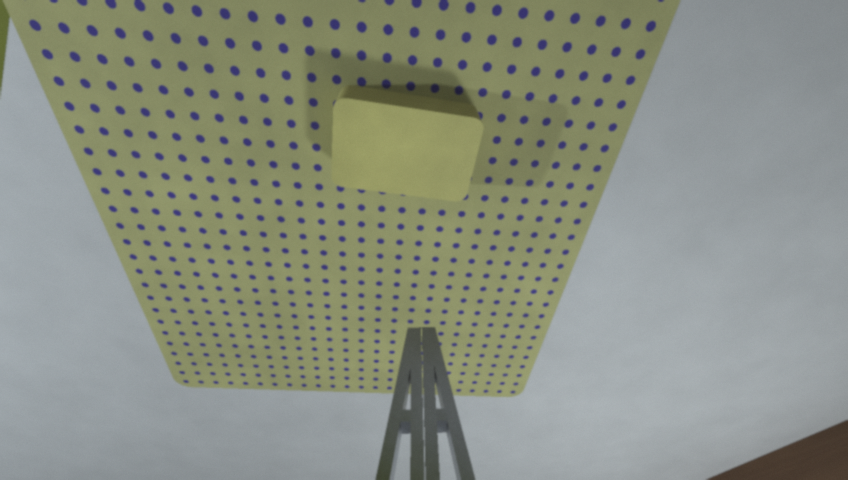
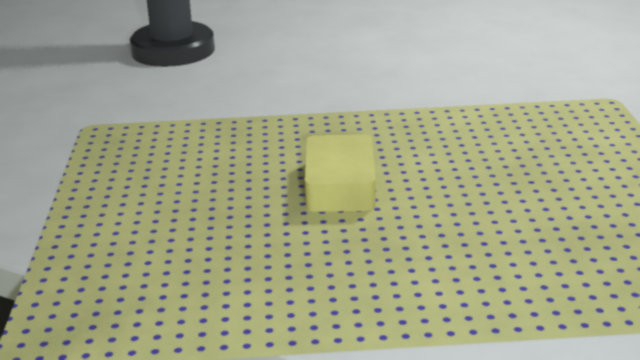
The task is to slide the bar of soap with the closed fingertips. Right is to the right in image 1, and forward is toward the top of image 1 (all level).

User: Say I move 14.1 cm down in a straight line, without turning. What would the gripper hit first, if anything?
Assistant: The bar of soap
